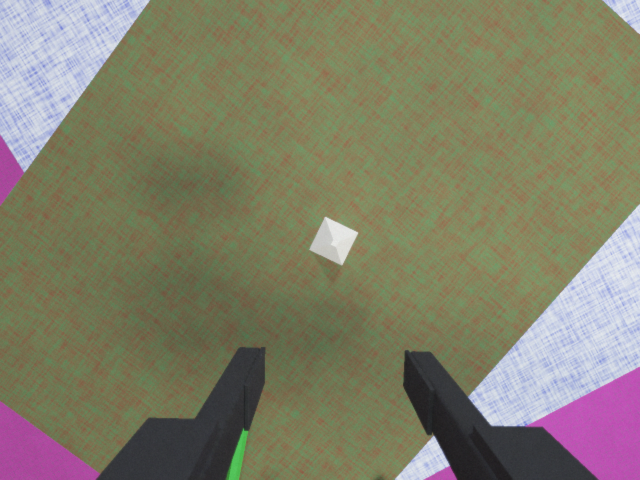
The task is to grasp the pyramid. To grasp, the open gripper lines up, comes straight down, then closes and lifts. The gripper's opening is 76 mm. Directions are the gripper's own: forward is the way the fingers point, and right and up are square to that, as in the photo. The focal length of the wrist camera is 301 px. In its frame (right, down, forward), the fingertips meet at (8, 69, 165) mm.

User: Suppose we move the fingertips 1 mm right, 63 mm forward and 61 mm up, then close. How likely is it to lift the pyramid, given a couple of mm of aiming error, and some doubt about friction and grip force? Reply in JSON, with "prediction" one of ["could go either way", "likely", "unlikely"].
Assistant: {"prediction": "unlikely"}
